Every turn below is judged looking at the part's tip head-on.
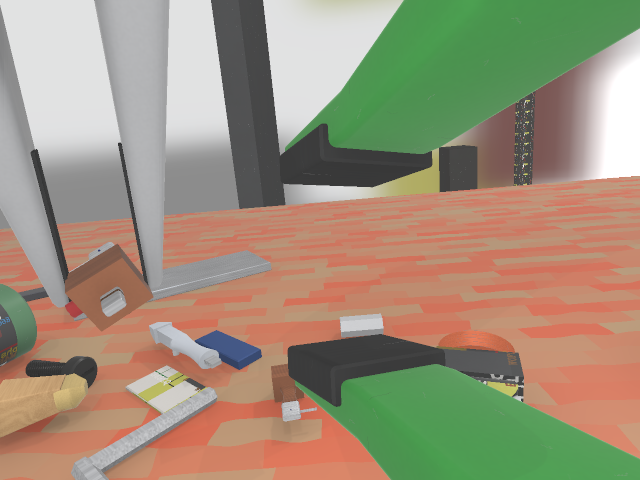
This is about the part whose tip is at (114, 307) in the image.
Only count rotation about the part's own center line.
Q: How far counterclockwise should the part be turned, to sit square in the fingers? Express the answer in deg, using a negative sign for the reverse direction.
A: -23.4
